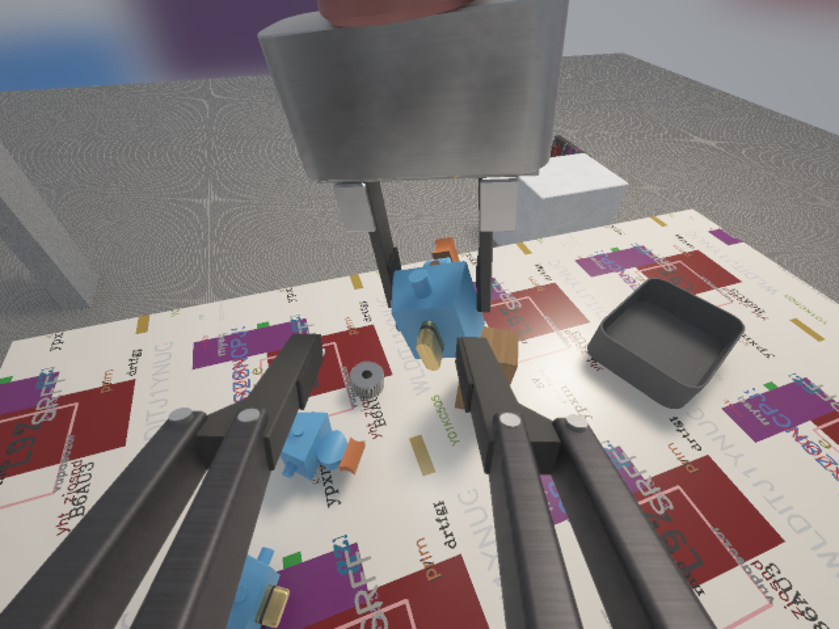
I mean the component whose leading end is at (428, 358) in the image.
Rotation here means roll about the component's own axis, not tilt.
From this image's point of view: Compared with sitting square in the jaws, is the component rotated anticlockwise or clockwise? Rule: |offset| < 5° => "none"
Anticlockwise
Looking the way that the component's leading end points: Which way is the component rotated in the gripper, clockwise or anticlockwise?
Clockwise
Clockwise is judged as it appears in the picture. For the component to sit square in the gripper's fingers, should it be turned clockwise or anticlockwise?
Clockwise
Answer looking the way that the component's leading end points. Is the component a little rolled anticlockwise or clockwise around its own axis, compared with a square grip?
Clockwise
